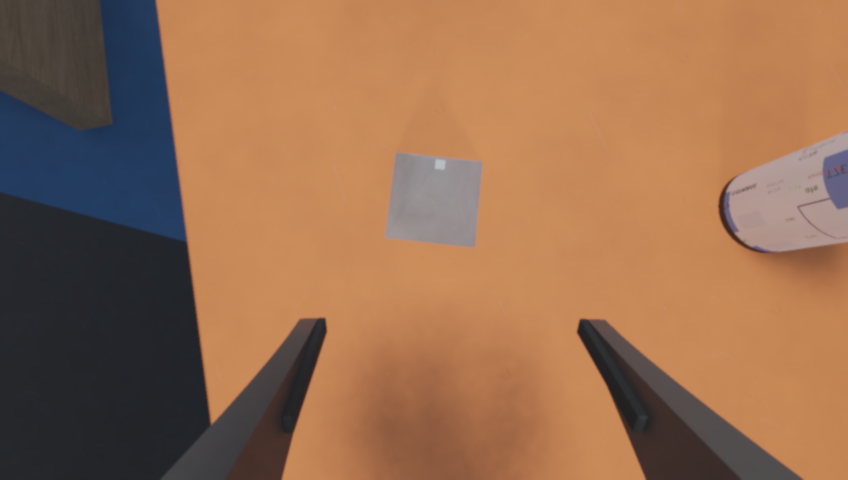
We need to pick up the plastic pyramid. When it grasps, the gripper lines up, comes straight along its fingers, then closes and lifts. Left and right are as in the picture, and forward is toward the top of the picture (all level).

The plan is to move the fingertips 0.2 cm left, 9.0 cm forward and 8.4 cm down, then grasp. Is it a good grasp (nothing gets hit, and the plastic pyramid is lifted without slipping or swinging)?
No
